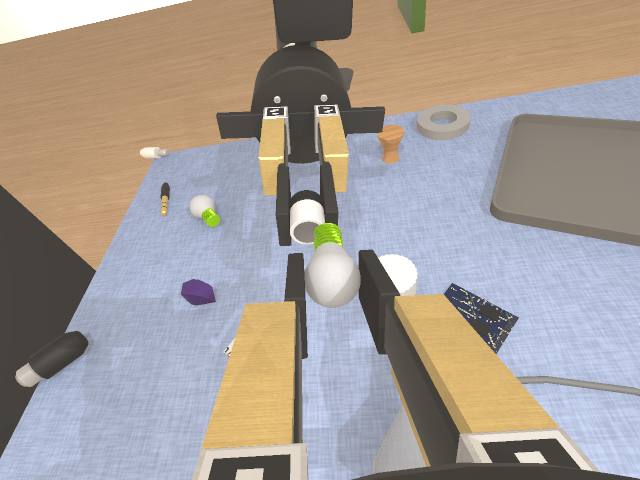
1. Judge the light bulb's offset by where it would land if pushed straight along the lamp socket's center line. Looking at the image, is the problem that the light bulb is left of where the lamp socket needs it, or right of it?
It's right of it.
